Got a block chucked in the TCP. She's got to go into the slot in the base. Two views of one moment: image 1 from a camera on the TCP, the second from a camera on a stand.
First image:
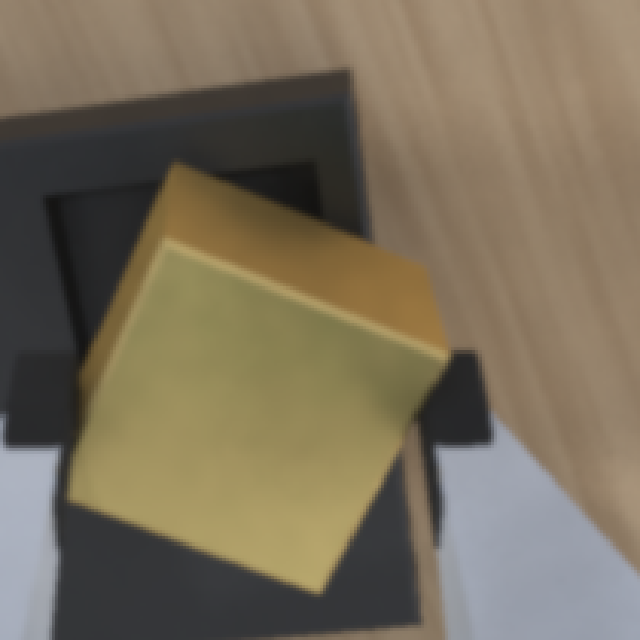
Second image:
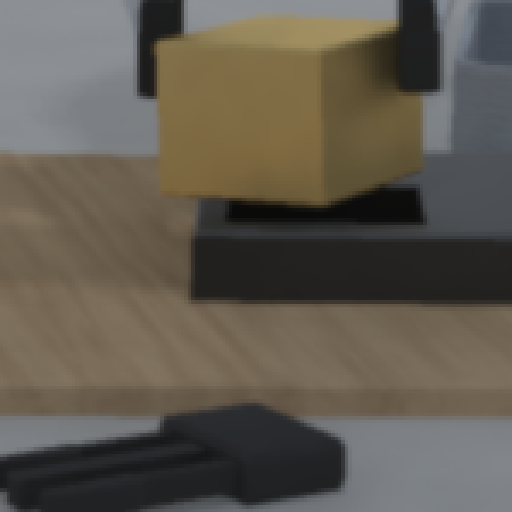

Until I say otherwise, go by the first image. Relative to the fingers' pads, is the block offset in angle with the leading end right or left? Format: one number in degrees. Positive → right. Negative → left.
0
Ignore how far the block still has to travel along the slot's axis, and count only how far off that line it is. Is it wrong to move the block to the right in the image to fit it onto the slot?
Yes
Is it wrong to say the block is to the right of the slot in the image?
No
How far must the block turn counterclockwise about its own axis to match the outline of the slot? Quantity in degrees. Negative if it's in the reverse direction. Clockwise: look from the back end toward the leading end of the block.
33
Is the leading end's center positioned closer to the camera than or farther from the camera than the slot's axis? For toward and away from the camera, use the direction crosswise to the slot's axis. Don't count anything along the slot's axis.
farther
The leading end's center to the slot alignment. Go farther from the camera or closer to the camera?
closer
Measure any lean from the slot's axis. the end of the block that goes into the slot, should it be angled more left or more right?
right
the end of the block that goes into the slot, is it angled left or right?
left
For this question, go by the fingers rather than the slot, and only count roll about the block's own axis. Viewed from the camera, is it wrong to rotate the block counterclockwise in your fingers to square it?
No
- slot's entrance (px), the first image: [200, 305]
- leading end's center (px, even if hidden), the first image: [245, 328]
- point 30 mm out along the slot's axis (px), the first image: [176, 412]
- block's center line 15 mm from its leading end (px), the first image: [245, 379]
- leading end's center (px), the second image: [294, 183]
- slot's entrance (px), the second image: [325, 203]
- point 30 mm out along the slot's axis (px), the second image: [332, 36]
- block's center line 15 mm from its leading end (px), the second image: [292, 100]
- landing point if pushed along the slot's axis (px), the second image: [293, 200]
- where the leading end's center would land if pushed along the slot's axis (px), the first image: [247, 318]
